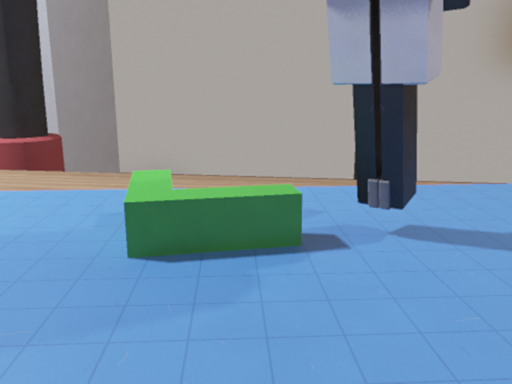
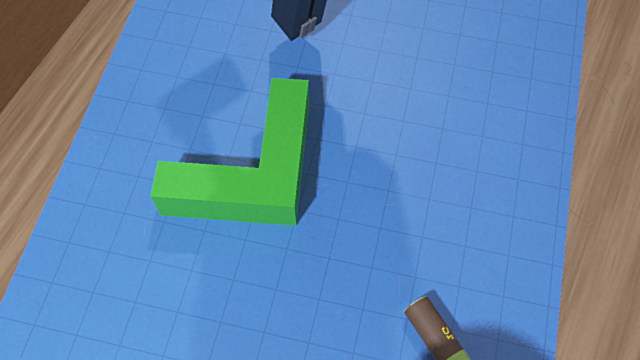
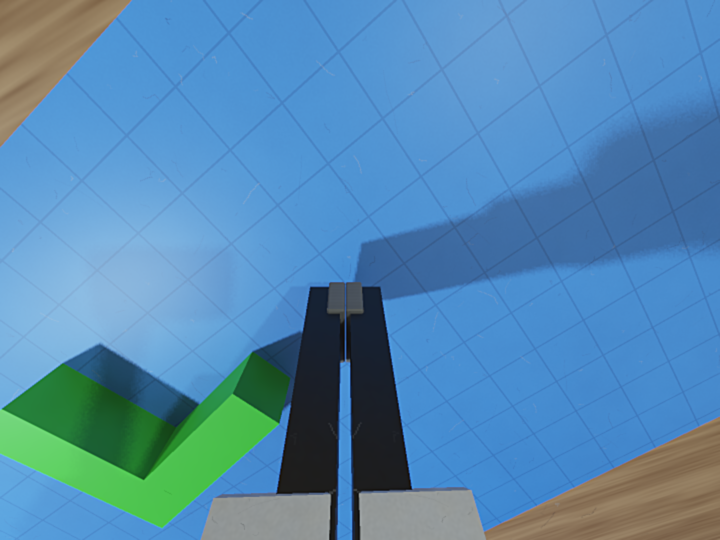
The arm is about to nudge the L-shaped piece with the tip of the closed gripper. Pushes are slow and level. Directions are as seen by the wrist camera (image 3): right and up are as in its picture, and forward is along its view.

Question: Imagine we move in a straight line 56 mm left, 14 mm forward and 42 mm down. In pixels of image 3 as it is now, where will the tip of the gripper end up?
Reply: (214, 403)

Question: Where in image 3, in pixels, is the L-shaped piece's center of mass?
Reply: (159, 437)

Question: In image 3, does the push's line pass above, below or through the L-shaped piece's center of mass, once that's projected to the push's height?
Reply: Through it

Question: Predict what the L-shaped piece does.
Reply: It slides along with almost no turn.
